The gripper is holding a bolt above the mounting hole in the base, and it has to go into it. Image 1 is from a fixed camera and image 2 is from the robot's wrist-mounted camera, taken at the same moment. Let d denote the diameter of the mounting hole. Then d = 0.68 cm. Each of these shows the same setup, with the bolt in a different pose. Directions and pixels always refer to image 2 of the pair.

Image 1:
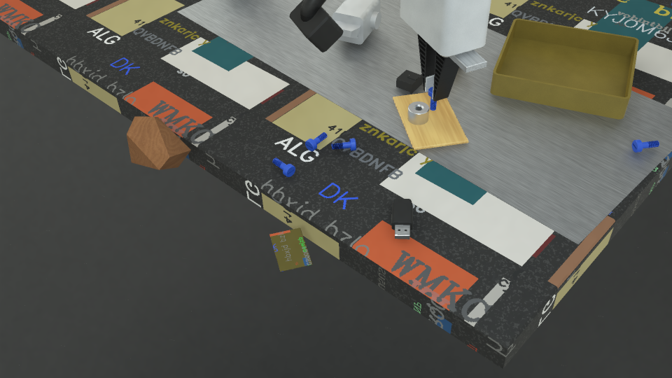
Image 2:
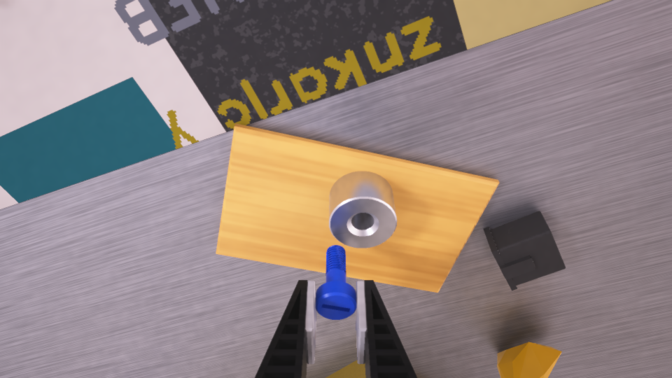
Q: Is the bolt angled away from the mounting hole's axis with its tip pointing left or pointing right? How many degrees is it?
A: 0.0°

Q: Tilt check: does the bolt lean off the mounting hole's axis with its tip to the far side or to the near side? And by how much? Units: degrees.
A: 0.0°

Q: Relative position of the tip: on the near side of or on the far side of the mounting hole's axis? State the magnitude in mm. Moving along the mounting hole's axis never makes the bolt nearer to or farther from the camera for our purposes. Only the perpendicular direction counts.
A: far side, 11 mm

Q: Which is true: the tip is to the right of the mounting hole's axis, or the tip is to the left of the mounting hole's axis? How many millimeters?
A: left, 8 mm
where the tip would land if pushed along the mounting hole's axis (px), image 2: (335, 251)
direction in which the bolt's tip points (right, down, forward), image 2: [0.00, -0.60, 0.80]
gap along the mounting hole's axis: 0 mm

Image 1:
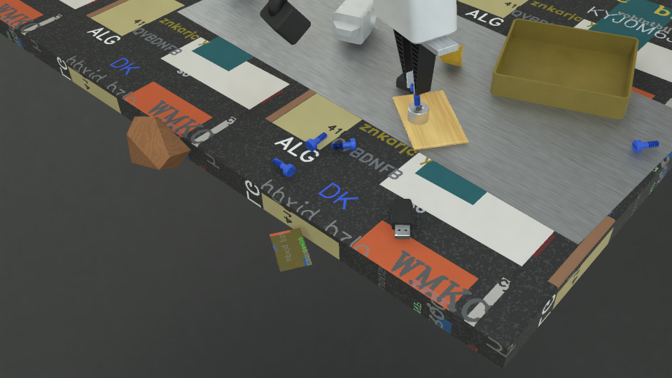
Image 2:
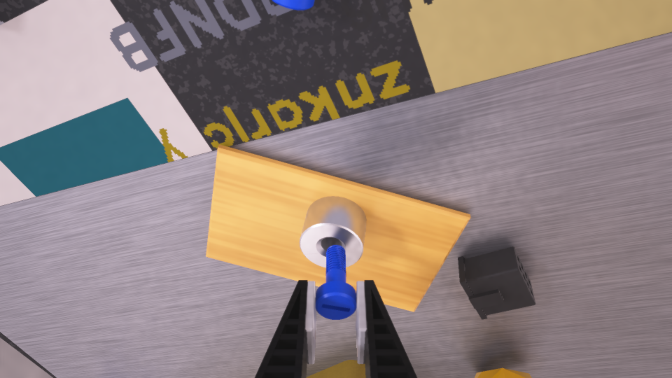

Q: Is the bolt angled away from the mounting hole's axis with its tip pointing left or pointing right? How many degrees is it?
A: left, 7.1°

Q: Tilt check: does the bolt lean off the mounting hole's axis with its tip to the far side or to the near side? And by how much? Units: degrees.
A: far side, 3.5°

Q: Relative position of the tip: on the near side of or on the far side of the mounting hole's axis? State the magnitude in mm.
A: near side, 1 mm

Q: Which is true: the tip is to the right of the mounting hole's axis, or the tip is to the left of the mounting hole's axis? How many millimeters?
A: right, 2 mm
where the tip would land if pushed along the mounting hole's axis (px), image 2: (336, 246)
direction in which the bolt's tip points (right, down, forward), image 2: [0.00, -0.60, 0.80]
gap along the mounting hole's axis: 2 mm

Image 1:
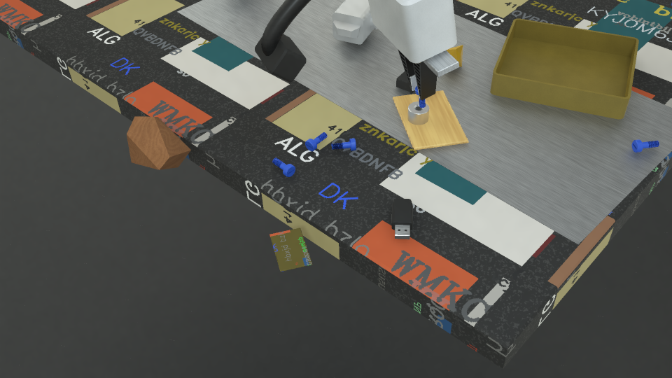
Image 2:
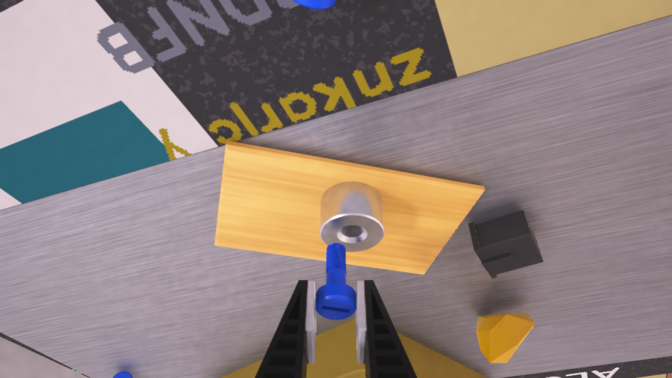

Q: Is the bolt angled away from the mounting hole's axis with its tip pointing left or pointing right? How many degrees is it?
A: left, 0.1°

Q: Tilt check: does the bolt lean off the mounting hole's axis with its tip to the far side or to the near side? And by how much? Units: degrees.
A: far side, 7.2°

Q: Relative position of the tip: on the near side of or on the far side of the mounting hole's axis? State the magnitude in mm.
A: far side, 1 mm

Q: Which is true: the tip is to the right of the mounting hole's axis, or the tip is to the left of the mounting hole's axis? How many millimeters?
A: left, 5 mm
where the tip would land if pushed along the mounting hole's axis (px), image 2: (336, 236)
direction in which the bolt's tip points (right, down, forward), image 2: [0.00, -0.66, 0.75]
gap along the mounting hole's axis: 5 mm
